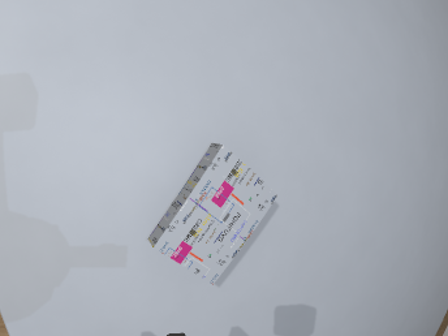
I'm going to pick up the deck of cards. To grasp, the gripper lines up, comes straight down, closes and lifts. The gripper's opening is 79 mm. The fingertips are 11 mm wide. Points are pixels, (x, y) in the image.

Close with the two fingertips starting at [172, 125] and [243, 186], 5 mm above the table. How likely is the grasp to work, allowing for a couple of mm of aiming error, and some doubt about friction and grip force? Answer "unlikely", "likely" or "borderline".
unlikely
